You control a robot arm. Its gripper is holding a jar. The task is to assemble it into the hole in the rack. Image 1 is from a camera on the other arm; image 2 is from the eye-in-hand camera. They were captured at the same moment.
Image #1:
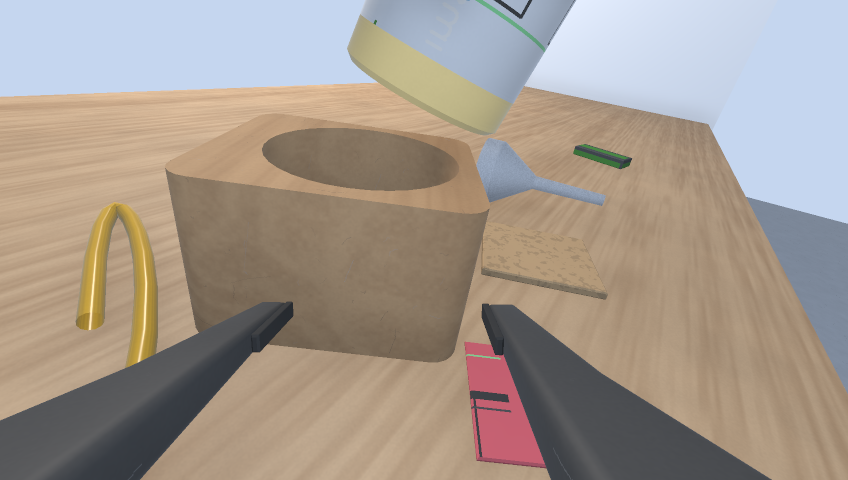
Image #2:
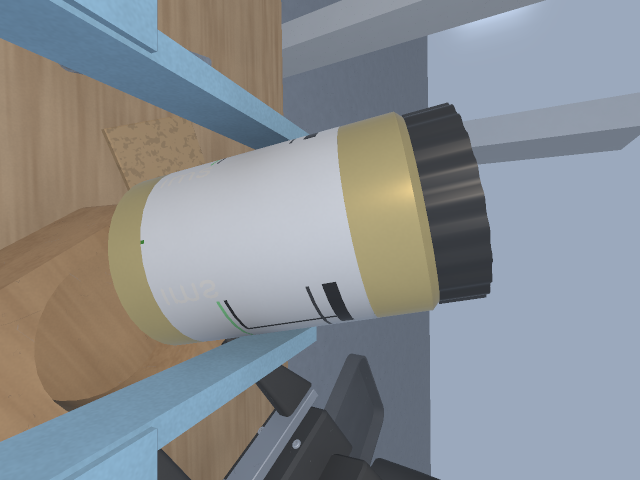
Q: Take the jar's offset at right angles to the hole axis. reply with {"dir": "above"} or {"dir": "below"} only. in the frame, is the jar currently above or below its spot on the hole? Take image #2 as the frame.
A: {"dir": "above"}
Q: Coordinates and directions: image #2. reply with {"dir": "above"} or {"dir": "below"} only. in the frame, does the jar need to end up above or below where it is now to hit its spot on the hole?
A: {"dir": "below"}
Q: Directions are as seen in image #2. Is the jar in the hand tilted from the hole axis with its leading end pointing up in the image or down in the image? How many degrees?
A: Down, 15 degrees
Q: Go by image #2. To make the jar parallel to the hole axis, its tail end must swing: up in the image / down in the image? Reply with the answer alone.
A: Down
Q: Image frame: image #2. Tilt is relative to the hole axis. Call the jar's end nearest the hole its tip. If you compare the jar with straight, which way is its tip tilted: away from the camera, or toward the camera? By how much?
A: Toward the camera, 13 degrees
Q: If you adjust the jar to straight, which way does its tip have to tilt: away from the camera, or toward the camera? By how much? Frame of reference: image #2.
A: Away from the camera, 13 degrees
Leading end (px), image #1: [422, 95]
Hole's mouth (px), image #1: [365, 153]
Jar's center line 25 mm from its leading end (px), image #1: [458, 23]
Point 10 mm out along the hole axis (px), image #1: [367, 122]
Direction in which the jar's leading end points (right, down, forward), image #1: [-0.46, 0.78, 0.42]
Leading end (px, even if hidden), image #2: [173, 261]
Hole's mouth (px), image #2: [136, 327]
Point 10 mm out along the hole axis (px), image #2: [152, 331]
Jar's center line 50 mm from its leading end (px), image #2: [305, 233]
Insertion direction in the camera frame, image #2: [-0.86, 0.00, 0.51]
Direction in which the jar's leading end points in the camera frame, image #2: [-0.95, 0.19, 0.24]
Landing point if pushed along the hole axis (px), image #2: [143, 259]
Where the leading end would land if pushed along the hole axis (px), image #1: [415, 144]
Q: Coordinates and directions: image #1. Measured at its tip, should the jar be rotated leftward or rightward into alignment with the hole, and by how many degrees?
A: Rightward, 20°
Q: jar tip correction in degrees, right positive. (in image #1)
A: 20
